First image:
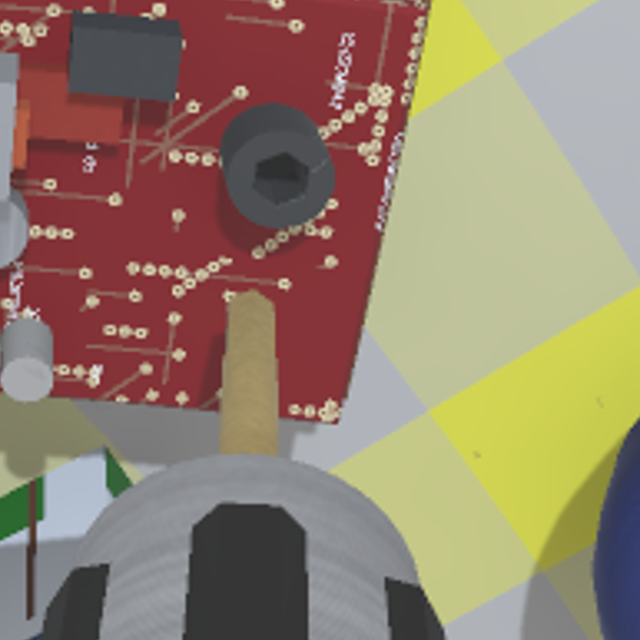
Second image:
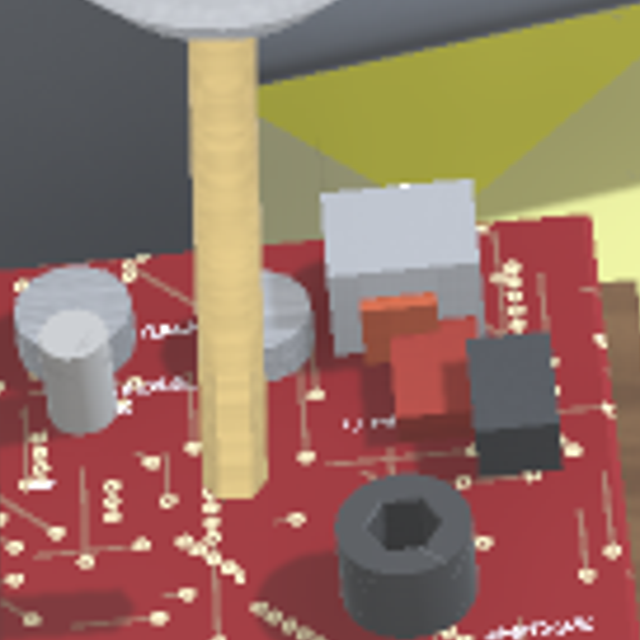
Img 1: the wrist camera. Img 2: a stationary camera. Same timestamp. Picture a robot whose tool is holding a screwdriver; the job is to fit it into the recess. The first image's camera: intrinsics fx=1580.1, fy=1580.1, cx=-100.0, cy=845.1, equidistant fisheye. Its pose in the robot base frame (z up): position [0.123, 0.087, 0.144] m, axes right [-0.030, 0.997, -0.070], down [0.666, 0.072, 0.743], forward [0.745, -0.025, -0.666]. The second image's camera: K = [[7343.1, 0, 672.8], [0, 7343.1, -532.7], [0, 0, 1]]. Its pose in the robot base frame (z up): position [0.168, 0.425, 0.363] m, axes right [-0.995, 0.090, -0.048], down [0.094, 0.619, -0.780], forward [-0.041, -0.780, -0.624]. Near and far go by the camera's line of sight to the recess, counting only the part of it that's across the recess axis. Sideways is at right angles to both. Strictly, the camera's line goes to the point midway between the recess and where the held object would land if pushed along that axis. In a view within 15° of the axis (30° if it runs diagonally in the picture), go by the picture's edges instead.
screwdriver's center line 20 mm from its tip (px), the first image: (249, 428)
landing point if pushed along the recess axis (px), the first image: (245, 289)
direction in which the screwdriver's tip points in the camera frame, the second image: [-0.01, 0.85, 0.52]
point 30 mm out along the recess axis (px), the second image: (367, 175)
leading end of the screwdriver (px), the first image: (250, 310)
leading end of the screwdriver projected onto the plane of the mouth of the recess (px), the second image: (239, 524)
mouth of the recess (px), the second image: (403, 523)

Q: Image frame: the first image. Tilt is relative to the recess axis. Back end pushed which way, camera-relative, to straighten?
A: Away from the camera.

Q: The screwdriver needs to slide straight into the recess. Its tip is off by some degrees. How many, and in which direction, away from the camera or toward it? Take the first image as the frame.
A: 6.2 degrees, away from the camera.
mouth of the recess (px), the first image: (281, 179)

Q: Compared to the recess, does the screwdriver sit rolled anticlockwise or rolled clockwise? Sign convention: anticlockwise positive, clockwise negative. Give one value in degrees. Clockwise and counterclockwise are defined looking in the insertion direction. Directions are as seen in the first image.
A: 0.3
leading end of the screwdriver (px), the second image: (234, 483)

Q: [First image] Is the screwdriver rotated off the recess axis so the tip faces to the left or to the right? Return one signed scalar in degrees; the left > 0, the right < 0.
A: -5.0

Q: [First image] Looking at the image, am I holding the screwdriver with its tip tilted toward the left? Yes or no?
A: No

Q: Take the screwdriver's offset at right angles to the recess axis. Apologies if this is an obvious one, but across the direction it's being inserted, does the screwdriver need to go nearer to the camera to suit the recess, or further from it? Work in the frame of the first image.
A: nearer

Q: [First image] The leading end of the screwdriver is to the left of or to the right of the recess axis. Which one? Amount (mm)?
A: 5 mm left

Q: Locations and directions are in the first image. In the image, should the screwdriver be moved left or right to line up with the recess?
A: Right
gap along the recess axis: 4 mm

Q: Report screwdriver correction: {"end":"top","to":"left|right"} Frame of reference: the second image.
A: {"end":"top","to":"left"}

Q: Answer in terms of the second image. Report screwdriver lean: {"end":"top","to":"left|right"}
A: {"end":"top","to":"right"}
